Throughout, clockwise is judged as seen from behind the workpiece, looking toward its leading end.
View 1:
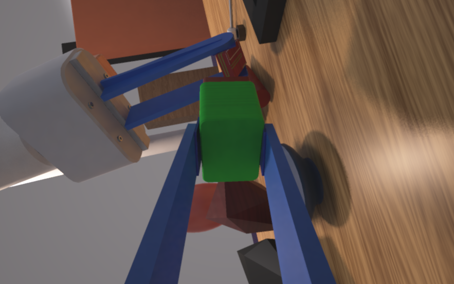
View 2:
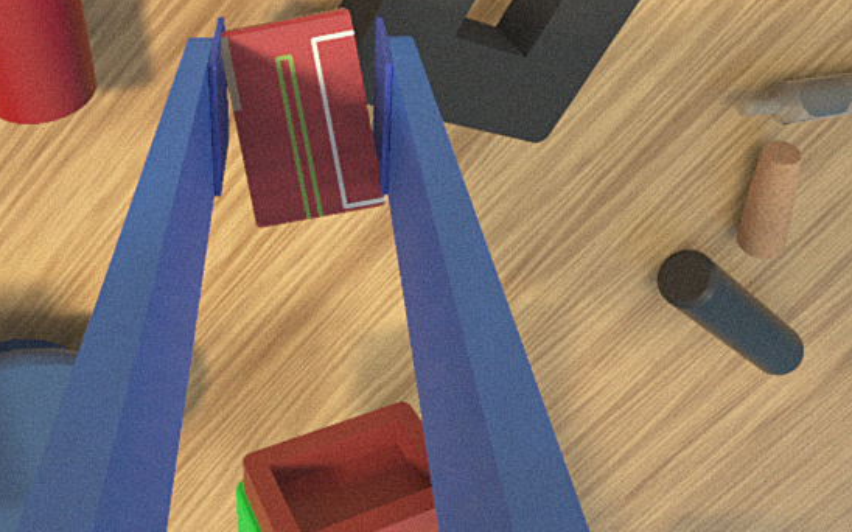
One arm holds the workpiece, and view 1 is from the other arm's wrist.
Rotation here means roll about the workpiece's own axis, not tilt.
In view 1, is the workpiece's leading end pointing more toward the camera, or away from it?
Toward
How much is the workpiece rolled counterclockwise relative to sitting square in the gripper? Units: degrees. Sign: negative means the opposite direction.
-2
